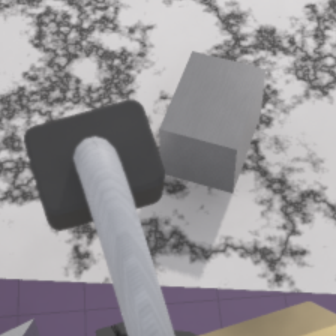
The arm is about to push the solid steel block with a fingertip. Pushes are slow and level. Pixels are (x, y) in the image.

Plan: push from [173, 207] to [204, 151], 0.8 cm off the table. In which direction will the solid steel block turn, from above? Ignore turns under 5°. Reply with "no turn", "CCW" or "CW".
no turn
